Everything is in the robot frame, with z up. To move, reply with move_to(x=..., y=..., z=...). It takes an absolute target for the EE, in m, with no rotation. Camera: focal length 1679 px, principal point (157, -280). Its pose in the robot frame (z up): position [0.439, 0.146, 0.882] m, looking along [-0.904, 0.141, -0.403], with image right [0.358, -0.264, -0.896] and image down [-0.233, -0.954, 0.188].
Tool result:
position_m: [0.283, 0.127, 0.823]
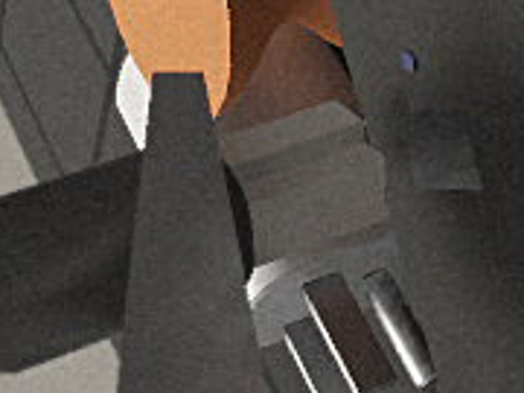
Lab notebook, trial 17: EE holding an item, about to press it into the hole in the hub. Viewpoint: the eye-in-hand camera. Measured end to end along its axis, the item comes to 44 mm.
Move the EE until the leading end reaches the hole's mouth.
move_to(x=0.290, y=0.126, z=0.818)
